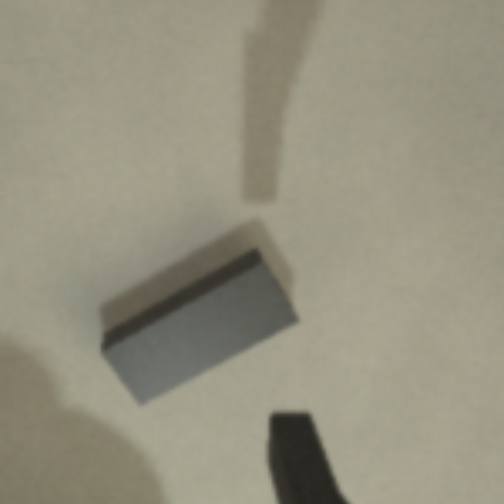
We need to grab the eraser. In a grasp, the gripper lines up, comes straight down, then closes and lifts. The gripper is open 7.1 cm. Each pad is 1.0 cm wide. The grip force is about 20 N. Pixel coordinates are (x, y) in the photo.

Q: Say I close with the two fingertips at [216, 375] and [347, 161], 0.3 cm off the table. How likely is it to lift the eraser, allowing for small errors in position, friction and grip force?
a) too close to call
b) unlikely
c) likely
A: b
